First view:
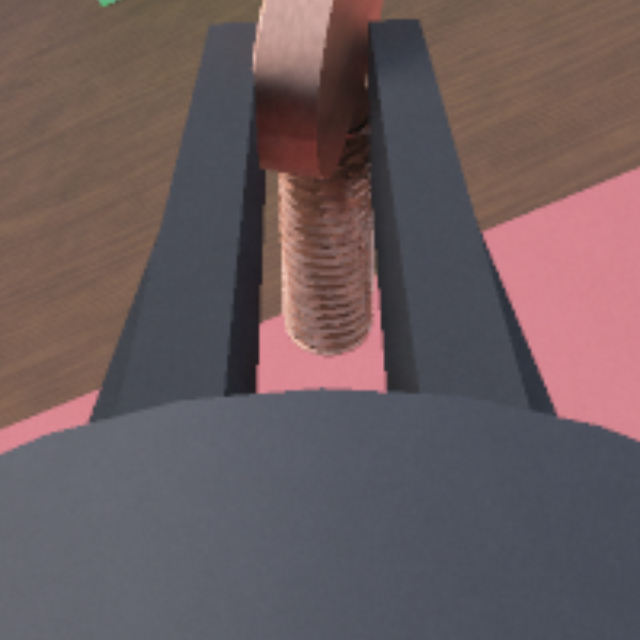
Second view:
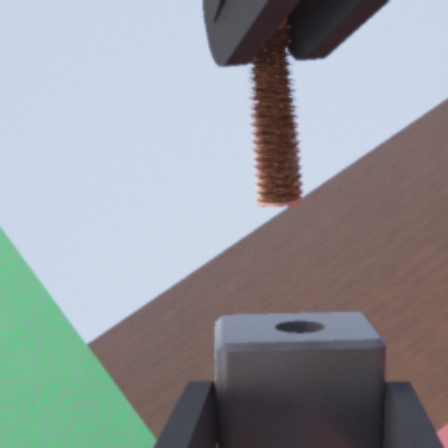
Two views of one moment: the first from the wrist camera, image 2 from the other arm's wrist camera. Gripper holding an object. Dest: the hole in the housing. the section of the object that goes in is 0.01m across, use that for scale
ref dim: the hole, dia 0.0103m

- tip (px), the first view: [328, 323]
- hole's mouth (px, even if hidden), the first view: [323, 520]
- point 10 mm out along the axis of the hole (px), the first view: [330, 465]
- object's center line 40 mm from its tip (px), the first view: [324, 50]
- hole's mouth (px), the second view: [299, 326]
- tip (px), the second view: [280, 202]
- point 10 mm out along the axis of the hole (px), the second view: [299, 277]
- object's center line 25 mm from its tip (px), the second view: [270, 70]
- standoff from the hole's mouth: 23.9 mm
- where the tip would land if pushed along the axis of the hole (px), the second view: [281, 318]
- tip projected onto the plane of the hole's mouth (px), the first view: [312, 461]
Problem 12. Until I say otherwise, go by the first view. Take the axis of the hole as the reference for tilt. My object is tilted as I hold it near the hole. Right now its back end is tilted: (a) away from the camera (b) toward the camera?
b
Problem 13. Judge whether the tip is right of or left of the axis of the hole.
left
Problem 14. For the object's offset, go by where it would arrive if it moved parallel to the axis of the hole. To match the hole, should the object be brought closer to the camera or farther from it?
Closer
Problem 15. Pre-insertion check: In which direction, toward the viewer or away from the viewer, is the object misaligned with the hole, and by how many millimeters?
Away from the viewer, 8.1 mm
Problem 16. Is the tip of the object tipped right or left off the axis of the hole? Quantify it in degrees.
right, 5°
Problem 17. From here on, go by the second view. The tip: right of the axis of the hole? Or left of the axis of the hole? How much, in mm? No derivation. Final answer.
left, 3.8 mm
